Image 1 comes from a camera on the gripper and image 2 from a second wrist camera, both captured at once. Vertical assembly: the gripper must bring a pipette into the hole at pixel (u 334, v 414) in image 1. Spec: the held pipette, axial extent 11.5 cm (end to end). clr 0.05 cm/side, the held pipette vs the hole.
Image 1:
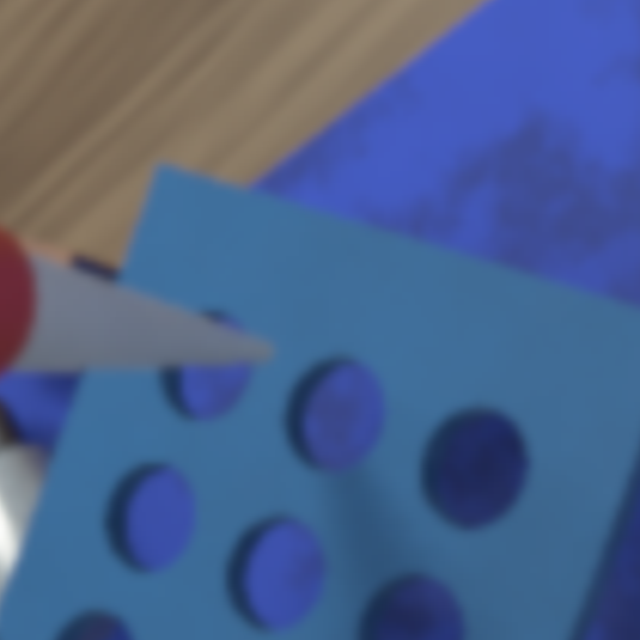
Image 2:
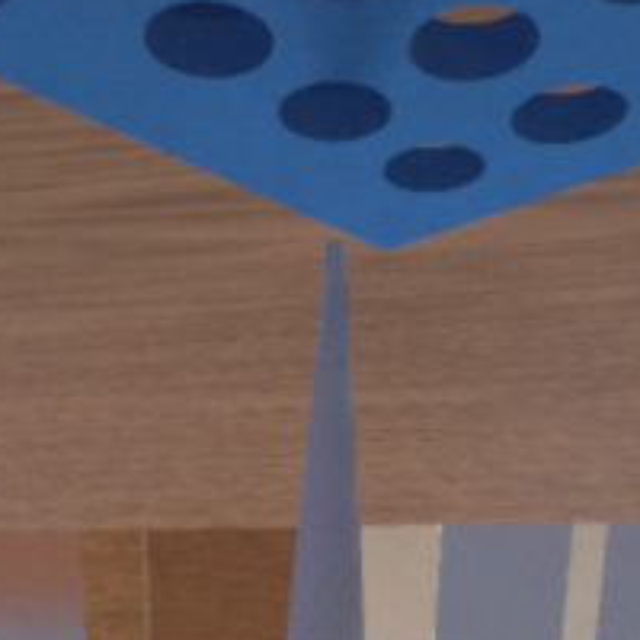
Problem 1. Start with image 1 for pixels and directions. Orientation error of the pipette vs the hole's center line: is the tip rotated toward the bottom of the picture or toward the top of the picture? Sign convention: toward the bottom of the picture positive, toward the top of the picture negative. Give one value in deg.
-4
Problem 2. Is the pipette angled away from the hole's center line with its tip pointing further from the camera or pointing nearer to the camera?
Further
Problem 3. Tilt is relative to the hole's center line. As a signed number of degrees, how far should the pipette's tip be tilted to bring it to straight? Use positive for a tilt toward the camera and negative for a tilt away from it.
+5°
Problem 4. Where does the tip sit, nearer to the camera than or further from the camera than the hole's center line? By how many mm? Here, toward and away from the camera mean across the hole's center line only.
Further, 4.7 mm
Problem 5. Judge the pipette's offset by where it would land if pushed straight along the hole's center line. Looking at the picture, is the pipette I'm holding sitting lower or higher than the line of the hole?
higher
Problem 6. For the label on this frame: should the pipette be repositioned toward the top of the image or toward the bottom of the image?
Bottom
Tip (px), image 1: (264, 351)
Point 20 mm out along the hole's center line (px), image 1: (237, 386)
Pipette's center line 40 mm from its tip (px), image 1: (51, 317)
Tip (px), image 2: (336, 244)
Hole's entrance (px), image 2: (334, 113)
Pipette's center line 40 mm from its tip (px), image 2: (326, 609)
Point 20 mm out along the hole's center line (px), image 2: (330, 330)
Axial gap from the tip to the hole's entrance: 9.7 mm
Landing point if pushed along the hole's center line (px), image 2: (338, 142)
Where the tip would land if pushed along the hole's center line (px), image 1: (309, 366)
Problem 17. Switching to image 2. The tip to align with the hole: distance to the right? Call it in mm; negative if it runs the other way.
-0.5
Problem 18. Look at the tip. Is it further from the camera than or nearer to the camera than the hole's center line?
Further
